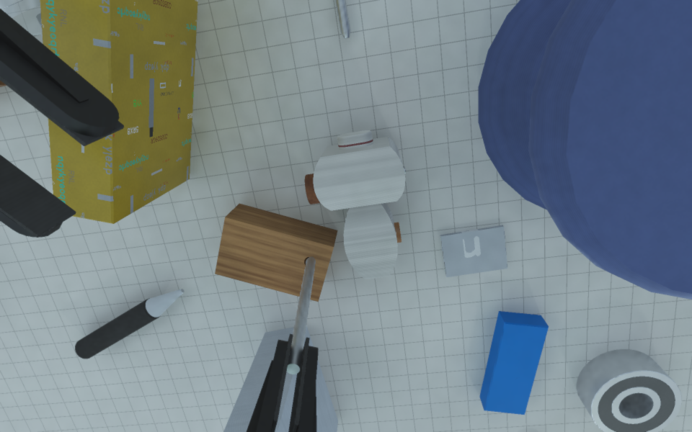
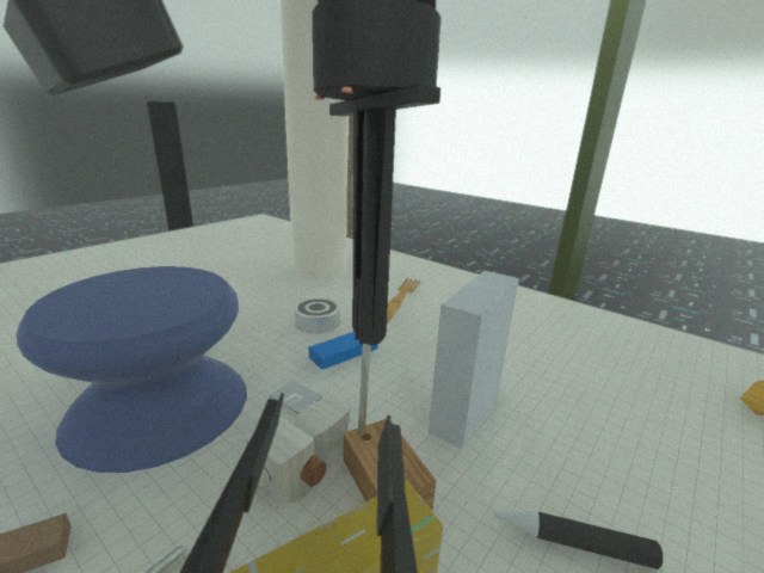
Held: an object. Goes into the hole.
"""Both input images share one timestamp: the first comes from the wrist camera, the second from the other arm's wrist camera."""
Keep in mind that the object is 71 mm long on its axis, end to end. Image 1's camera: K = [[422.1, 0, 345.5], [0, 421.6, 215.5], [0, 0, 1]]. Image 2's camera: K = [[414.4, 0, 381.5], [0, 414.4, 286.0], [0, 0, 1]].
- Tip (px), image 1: (311, 258)
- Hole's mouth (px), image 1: (309, 262)
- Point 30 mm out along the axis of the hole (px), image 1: (299, 293)
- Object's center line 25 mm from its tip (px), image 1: (306, 288)
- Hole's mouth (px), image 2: (366, 437)
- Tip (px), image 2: (361, 435)
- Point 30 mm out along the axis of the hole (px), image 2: (367, 396)
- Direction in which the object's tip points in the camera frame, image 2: [-0.07, 0.95, 0.30]
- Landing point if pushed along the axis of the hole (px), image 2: (361, 438)
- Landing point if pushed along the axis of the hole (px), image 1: (312, 256)

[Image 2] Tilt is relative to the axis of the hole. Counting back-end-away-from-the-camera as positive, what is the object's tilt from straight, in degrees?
6 degrees

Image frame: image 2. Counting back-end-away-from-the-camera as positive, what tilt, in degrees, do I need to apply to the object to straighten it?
-6 degrees

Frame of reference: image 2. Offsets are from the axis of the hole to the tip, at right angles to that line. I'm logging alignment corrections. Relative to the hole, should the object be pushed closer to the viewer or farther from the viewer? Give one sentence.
It should be pushed farther from the viewer.

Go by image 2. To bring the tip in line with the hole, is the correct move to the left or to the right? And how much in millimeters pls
3.1 mm right

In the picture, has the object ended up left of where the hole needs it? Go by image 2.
Yes

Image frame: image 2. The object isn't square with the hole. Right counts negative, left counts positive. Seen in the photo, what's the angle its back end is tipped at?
-2°

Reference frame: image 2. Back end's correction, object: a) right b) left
b

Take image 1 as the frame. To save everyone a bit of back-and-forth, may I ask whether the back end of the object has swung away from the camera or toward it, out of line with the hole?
Away

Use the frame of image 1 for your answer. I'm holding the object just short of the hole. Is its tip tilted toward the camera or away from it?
Toward the camera.

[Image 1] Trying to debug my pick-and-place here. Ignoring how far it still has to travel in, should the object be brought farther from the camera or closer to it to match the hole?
Farther

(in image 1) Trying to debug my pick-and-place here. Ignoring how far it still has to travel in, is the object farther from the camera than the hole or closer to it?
Closer
